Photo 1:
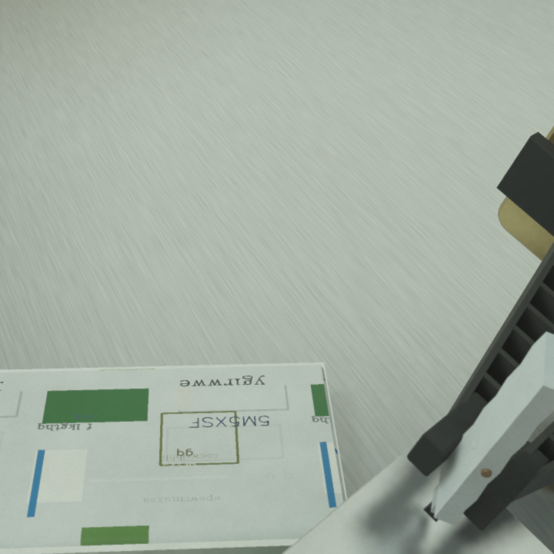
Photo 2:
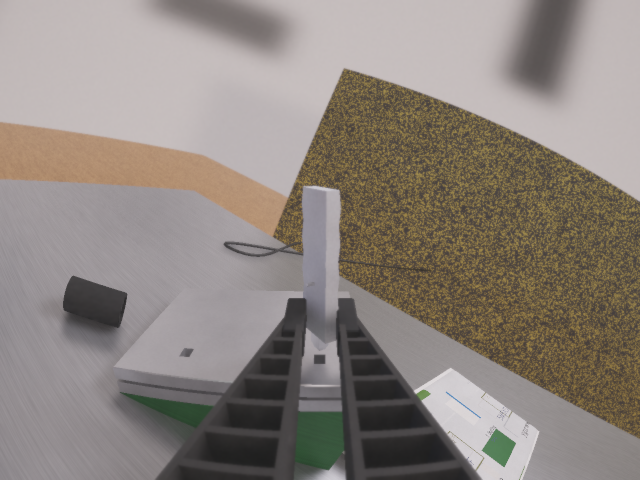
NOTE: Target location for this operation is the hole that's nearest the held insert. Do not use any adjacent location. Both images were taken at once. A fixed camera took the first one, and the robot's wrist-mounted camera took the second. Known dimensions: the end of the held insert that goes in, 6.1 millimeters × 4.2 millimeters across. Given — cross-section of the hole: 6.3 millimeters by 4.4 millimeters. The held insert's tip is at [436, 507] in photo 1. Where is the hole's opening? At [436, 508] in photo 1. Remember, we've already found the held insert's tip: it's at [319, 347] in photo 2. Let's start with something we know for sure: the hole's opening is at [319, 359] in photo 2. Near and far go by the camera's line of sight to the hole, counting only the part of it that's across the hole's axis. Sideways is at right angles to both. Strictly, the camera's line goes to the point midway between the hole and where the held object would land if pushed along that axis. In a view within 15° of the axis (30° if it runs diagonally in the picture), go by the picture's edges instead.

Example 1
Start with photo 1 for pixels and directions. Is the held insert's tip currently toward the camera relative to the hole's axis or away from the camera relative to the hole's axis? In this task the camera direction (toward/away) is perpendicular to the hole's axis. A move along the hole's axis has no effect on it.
toward
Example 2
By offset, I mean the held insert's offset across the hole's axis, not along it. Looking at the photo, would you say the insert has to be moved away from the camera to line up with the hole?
Yes
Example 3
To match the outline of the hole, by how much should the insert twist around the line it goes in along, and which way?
Clockwise, 30.8°.
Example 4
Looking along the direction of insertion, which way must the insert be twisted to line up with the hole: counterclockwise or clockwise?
clockwise
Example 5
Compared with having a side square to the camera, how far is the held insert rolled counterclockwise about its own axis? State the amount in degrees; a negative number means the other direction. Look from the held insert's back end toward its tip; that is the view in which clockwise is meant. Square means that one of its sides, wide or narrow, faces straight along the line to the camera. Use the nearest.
24.9
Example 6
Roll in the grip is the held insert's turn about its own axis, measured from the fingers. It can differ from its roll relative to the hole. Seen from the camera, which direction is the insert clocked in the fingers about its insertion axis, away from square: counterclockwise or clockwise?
counterclockwise
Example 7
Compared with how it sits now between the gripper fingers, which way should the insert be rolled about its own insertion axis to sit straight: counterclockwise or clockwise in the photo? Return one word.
clockwise
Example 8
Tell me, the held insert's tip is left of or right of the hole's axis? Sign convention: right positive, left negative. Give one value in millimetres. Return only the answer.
-0.3
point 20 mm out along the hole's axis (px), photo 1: [471, 466]
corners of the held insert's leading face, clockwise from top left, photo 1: [432, 499], [441, 503], [440, 515], [430, 512]
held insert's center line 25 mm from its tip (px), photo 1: [481, 452]
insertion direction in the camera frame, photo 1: [-0.31, 0.64, 0.70]
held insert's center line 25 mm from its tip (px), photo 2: [320, 287]
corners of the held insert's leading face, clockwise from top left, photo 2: [314, 346], [320, 344], [325, 349], [319, 350]
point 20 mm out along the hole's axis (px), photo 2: [319, 312]
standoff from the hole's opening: 3.5 mm
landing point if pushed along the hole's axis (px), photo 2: [319, 355]
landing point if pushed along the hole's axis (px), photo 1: [430, 514]
